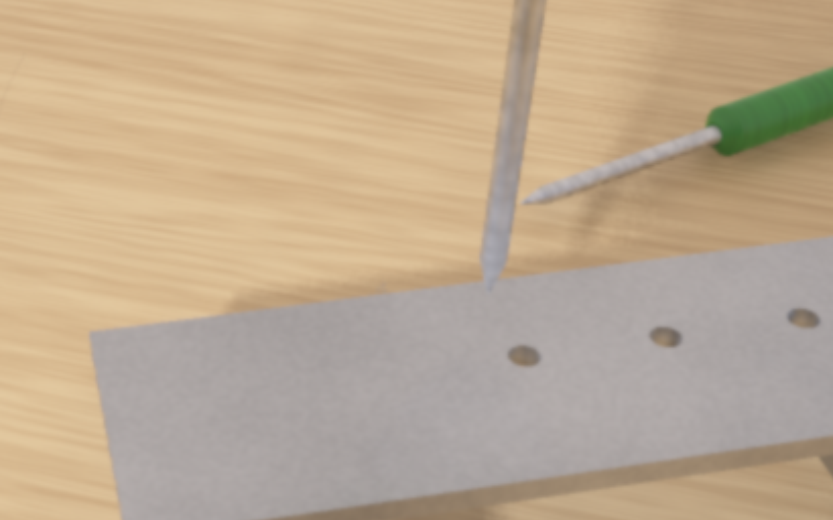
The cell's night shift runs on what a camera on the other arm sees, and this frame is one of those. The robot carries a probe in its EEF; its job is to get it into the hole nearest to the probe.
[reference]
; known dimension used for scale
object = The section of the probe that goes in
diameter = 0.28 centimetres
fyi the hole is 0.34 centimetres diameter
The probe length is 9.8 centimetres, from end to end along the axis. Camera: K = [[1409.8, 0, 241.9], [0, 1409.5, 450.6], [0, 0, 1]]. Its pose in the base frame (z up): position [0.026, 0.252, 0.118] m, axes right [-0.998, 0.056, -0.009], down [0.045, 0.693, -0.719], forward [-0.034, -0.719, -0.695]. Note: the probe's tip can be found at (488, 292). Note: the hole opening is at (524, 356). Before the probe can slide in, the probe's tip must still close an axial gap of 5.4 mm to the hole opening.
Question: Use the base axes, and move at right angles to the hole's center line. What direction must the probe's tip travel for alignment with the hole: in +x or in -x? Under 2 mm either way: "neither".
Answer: -x
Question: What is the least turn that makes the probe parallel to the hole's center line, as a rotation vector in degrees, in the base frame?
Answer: [0, 0, 0]
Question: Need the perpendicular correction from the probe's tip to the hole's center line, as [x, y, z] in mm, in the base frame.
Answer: [-3.6, 3.9, 0.0]
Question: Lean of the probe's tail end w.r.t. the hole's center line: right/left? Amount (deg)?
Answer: 0°
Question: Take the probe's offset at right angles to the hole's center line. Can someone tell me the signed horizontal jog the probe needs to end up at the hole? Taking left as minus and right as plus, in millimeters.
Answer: +5 mm
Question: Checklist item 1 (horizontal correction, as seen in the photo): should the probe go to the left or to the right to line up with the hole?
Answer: Right
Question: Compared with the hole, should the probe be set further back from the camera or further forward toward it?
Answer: Further forward
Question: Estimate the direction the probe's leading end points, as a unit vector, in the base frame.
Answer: [0.00, 0.00, -1.00]
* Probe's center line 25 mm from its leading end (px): (520, 67)
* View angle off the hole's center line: 51°
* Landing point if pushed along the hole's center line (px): (482, 333)
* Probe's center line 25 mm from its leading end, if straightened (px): (520, 66)
